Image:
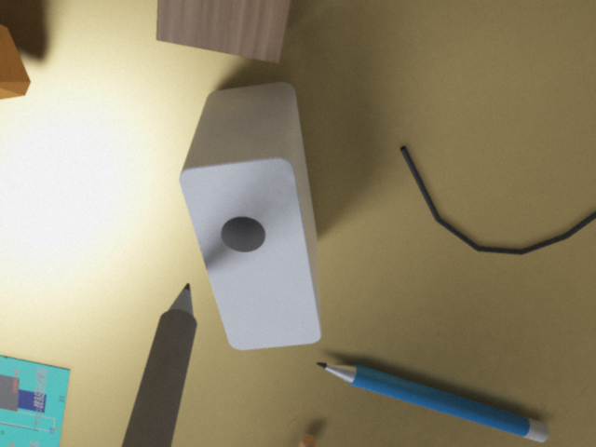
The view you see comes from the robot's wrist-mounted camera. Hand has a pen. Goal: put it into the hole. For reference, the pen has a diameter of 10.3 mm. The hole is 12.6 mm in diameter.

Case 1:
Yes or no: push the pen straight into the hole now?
No. Move the pen 0.0127 m right and 0.0206 m towards the camera. Then push it straight in.

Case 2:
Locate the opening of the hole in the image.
(243, 234)

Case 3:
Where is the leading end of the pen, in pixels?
(188, 284)

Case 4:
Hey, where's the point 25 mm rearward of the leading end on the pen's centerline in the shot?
(171, 348)

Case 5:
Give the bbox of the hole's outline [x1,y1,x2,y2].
[220, 216, 265, 252]

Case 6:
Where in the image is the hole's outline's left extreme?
(221, 230)

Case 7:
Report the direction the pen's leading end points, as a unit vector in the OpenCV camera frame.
[0.00, -0.57, 0.82]

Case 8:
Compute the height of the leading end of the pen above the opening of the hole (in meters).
0.0015

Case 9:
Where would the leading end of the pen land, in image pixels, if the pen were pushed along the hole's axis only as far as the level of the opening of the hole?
(189, 280)

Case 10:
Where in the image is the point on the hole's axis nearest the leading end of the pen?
(242, 238)

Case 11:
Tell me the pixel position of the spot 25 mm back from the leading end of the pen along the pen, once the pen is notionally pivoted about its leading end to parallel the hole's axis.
(172, 349)
